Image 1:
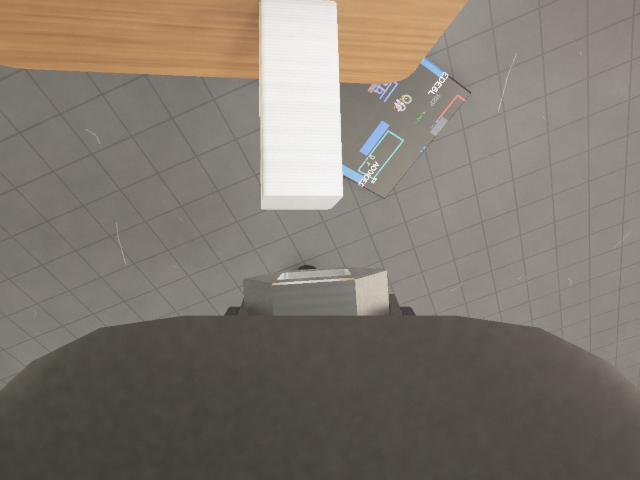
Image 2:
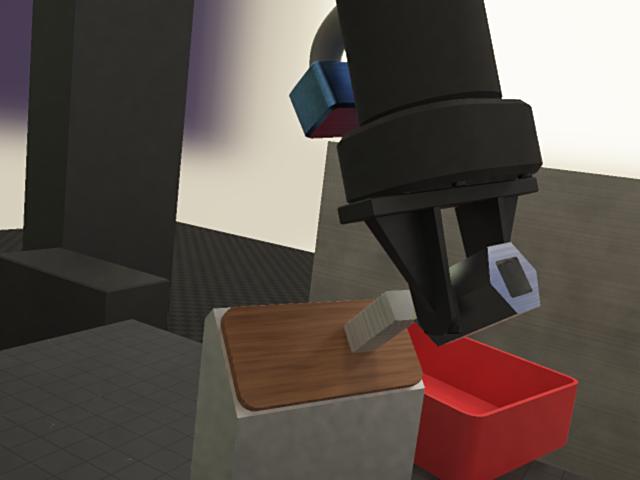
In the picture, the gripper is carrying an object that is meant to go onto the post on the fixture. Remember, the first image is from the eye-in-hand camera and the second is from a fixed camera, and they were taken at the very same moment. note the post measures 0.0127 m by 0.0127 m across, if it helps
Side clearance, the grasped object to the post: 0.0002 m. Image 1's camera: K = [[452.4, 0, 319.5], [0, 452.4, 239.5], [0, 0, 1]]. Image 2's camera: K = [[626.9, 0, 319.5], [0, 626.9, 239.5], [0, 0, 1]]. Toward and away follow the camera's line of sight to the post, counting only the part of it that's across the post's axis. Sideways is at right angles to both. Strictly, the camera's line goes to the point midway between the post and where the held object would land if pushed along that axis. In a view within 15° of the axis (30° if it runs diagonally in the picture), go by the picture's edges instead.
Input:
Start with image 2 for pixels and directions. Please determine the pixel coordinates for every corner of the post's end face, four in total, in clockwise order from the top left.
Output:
(385, 291), (409, 289), (420, 318), (395, 320)
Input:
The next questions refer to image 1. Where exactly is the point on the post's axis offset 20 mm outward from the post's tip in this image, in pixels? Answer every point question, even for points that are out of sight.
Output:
(302, 322)
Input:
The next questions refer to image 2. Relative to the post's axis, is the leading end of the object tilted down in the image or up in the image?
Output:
Up
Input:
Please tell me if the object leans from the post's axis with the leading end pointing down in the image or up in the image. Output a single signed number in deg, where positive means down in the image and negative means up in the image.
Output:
-7
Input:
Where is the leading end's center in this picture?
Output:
(436, 313)
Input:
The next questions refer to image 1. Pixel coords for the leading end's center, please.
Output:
(314, 273)
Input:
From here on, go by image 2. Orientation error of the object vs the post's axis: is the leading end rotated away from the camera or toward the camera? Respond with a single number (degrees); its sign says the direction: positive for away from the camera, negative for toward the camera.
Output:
-1
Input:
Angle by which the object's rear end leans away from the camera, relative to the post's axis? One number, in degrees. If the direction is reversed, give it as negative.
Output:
1
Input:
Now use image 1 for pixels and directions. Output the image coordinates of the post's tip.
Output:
(299, 203)
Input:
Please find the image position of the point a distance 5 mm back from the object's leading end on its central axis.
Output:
(316, 300)
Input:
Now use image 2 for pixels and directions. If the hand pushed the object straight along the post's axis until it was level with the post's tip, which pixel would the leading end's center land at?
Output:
(417, 326)
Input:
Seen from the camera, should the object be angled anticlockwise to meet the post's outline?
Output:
No
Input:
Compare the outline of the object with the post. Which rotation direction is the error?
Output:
Counterclockwise
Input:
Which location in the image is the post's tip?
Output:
(403, 304)
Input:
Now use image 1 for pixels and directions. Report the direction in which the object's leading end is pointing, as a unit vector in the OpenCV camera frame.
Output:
[-0.07, -1.00, -0.02]
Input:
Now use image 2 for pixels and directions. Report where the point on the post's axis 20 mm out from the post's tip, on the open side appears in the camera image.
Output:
(434, 281)
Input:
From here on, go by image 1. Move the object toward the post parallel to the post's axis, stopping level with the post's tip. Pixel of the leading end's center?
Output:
(312, 212)
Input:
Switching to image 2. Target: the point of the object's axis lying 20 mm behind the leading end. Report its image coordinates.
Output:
(475, 294)
